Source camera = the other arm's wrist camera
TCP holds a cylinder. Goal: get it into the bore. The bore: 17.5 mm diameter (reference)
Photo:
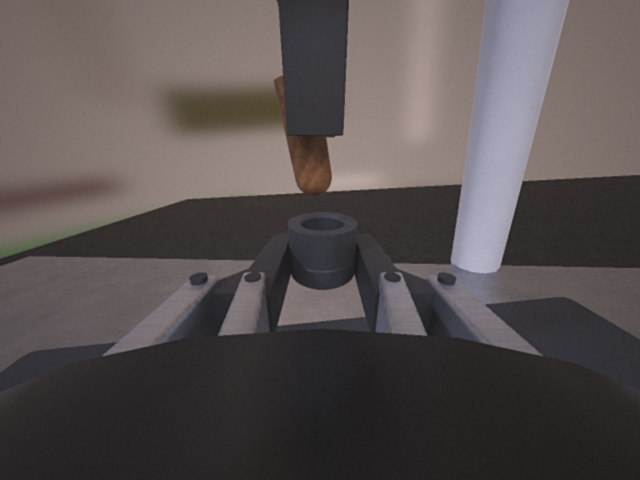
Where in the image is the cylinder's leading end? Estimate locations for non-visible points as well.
[316, 195]

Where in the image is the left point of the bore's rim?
[301, 222]

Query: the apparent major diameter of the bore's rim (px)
42 px

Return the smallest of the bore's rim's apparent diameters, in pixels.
14 px

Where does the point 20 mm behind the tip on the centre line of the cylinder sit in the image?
[306, 140]

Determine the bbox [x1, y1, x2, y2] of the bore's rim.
[301, 215, 343, 229]

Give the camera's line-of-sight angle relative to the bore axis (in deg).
70.6°

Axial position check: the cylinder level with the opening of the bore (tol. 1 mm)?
No

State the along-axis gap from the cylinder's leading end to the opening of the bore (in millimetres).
11 mm

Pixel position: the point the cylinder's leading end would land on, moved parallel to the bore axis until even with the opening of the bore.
[317, 221]

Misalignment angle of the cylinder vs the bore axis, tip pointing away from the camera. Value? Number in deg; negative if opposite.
+2.4

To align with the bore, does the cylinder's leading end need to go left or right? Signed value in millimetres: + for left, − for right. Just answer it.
-2

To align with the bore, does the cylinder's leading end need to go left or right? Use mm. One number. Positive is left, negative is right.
-2

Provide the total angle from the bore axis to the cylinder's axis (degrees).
9.9°
